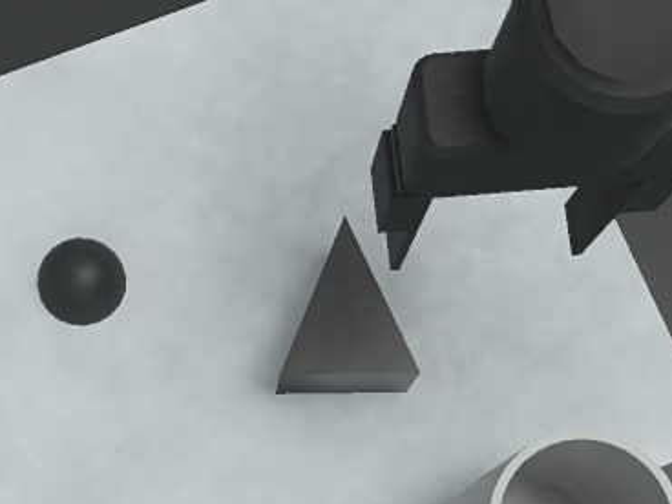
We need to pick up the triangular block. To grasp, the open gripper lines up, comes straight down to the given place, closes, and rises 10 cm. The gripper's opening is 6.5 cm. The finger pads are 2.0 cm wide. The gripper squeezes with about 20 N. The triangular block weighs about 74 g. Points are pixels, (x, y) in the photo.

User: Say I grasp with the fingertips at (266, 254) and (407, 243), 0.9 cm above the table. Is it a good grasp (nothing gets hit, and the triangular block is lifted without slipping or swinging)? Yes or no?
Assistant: Yes
